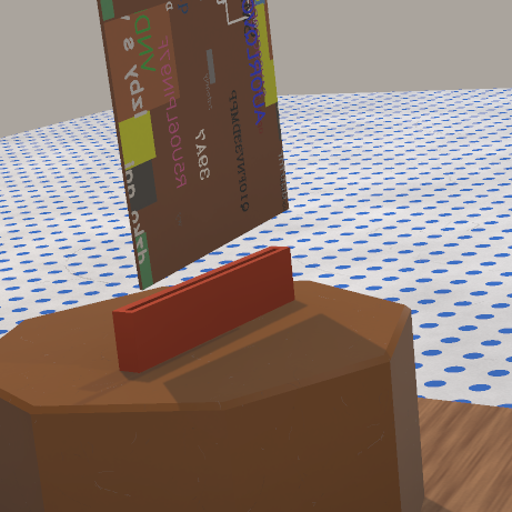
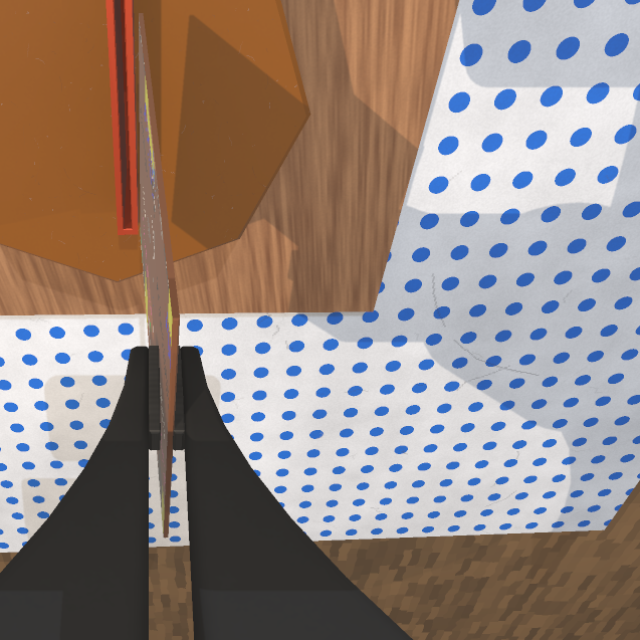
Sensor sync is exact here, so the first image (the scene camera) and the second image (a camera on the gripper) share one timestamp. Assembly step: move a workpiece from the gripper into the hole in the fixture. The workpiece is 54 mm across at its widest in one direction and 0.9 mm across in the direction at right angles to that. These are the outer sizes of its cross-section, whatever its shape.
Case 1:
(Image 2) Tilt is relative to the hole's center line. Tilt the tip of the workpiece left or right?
Right

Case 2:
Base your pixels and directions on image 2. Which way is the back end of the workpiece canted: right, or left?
It's canted right.

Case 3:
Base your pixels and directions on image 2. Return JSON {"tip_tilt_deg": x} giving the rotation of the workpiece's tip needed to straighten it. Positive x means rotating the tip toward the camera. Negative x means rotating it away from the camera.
{"tip_tilt_deg": -6}

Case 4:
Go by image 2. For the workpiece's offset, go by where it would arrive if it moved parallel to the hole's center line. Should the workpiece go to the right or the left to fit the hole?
It should go to the left.
